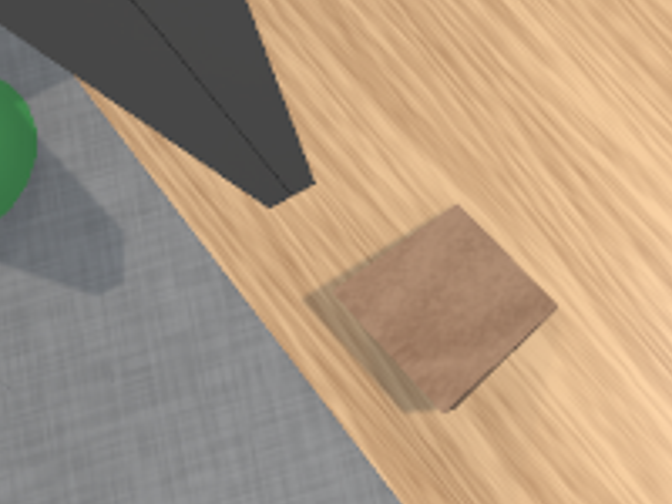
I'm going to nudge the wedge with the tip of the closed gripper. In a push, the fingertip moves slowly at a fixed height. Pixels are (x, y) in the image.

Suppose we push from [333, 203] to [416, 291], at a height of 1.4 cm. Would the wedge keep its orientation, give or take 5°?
Yes.
